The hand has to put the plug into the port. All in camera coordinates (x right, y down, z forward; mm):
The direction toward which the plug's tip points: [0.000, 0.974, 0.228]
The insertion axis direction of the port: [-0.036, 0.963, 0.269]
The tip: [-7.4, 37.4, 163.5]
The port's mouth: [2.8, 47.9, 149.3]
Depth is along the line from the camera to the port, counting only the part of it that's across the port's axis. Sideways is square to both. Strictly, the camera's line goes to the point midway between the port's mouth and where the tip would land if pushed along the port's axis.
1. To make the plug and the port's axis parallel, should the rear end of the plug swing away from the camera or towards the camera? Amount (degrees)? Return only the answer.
towards, 2°

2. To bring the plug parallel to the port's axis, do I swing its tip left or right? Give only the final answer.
left

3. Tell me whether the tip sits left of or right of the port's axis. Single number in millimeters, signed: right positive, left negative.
-10.5

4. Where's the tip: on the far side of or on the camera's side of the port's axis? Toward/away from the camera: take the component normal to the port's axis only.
far side
